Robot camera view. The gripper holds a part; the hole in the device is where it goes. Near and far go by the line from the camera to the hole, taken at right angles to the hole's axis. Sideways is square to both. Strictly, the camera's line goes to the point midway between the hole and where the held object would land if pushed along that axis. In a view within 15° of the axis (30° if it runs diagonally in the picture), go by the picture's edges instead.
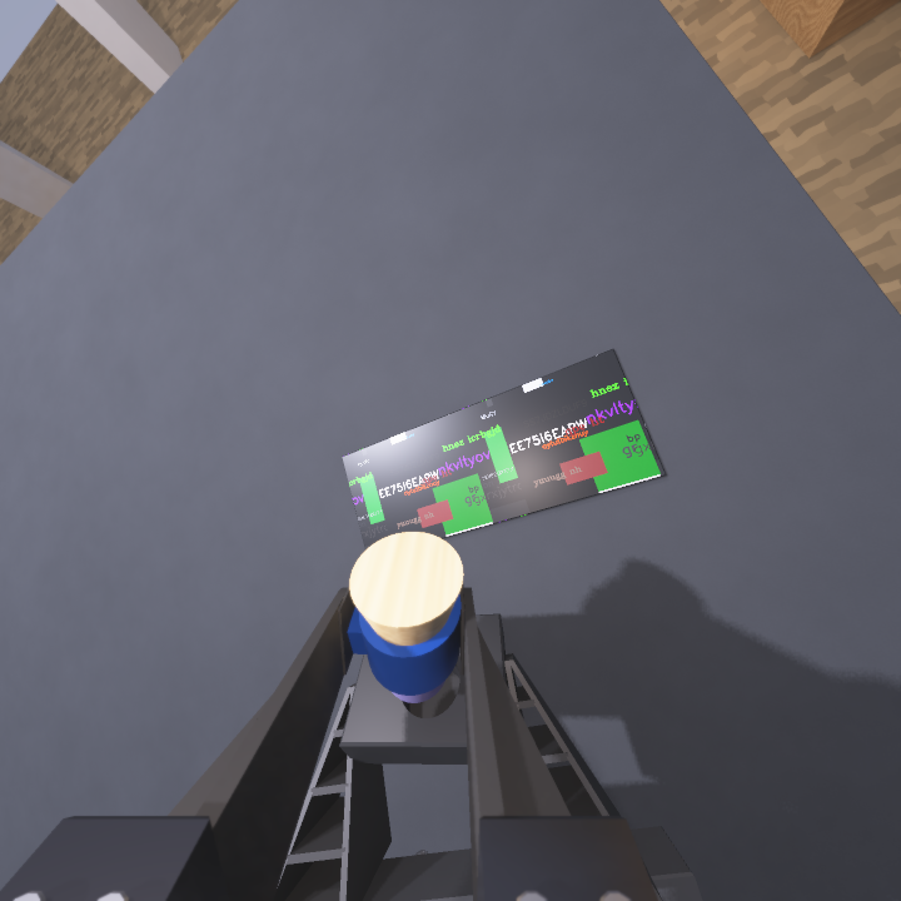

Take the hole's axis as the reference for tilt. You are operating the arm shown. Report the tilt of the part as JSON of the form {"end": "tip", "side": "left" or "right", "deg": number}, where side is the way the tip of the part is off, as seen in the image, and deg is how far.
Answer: {"end": "tip", "side": "left", "deg": 8.7}
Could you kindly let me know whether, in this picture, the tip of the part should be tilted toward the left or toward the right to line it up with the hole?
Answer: The tip should be tilted toward the right.
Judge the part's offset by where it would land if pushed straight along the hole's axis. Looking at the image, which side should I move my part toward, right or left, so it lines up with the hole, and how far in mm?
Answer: Right, 2 mm
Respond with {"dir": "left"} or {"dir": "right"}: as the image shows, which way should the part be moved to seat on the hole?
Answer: {"dir": "right"}
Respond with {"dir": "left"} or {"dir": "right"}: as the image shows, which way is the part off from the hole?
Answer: {"dir": "left"}
